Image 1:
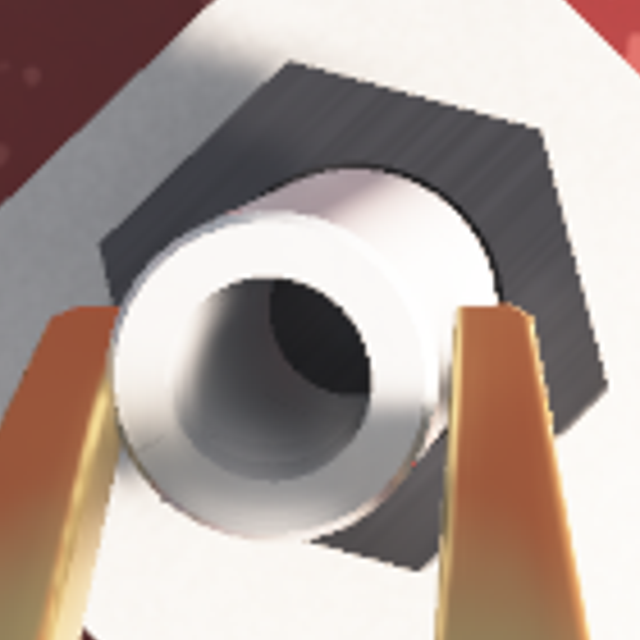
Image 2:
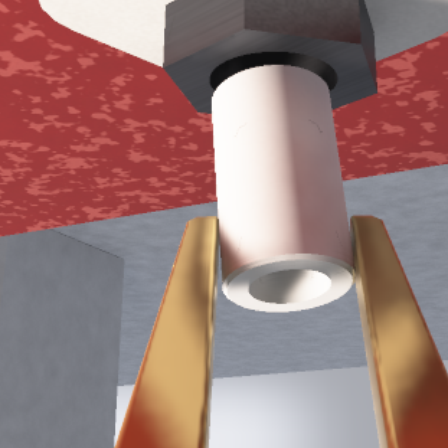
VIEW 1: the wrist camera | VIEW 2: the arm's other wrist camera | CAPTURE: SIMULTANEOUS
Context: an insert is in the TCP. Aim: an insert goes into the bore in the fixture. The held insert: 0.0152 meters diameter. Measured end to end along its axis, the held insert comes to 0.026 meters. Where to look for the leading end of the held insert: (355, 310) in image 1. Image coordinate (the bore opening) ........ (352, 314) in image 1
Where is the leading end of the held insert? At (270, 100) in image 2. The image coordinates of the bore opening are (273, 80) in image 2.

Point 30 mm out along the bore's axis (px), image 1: (297, 274)
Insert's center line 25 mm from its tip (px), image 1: (272, 376)
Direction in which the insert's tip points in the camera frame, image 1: [0.07, -0.08, 0.99]
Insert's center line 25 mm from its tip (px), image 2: (289, 281)
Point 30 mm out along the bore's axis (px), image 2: (276, 313)
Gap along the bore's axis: 0.3 cm
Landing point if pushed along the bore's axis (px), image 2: (270, 81)
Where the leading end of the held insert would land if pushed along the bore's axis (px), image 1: (359, 313)
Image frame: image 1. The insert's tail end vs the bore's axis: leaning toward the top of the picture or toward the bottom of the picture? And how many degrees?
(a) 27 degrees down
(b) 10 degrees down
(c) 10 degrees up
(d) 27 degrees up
b
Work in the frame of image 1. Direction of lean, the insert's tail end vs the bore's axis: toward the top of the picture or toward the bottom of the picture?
Down
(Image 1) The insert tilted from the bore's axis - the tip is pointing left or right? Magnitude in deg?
Right, 4 degrees
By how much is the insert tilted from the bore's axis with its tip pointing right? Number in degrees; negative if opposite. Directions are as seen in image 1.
4
